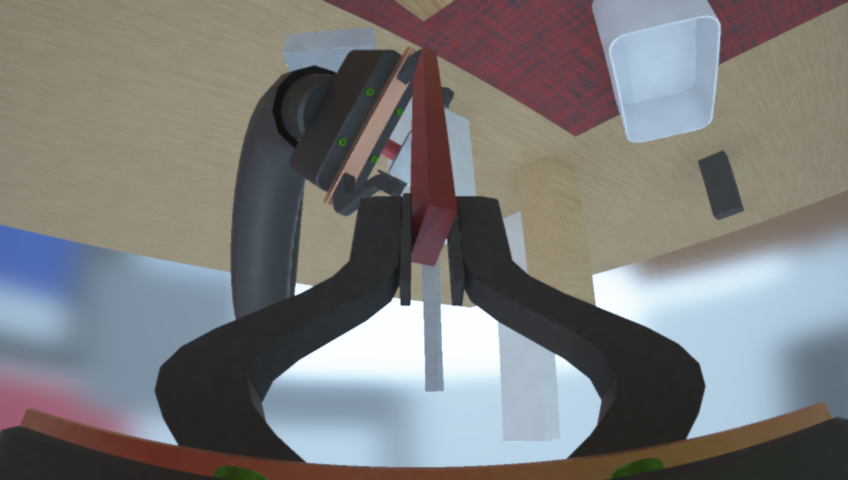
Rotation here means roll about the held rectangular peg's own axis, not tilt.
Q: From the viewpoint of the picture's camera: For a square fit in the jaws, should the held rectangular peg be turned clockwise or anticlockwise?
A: Anticlockwise
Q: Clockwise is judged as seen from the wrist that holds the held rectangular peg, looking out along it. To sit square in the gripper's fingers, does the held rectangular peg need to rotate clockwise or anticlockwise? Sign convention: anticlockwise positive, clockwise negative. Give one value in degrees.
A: 15
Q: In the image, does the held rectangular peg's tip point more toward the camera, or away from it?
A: Away
